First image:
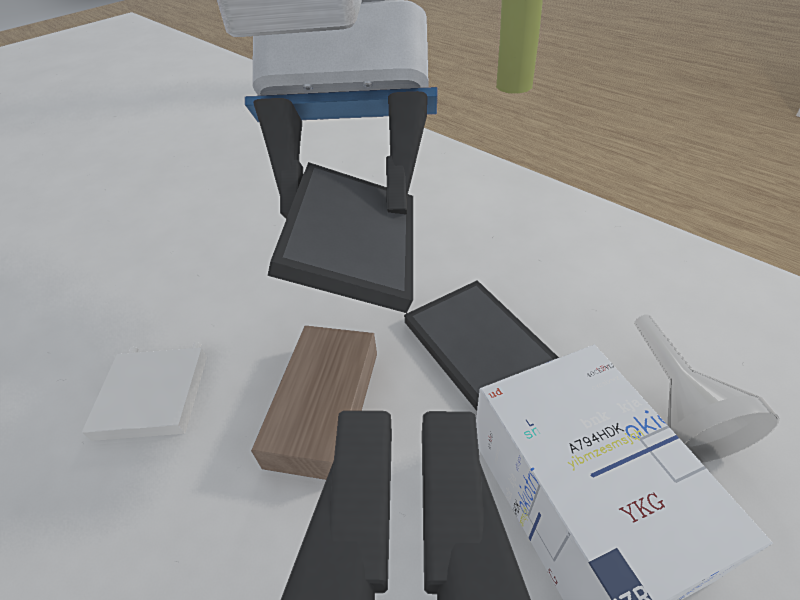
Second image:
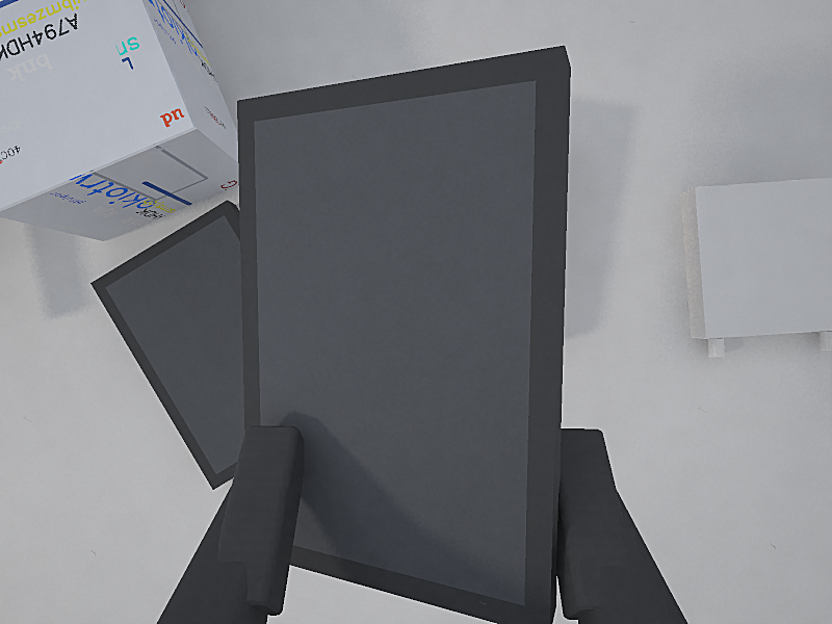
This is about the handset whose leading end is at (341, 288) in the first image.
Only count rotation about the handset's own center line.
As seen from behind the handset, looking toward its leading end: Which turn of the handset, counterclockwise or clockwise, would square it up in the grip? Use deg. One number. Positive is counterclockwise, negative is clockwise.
-22
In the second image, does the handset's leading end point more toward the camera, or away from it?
away
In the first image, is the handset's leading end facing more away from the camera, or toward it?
toward
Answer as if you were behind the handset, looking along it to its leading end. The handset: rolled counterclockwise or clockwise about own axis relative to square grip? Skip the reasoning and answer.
counterclockwise
